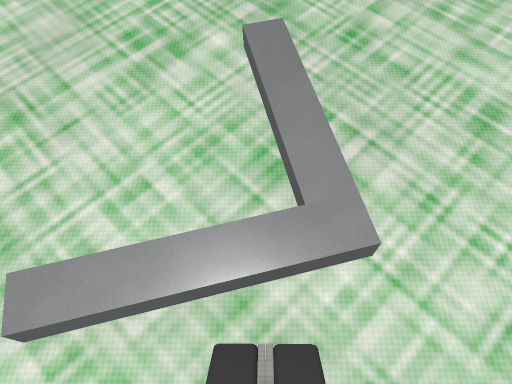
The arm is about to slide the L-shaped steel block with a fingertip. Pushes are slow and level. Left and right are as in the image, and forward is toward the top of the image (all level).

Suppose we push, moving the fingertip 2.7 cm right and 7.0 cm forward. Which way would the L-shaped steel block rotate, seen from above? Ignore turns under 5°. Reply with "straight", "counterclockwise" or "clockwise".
counterclockwise
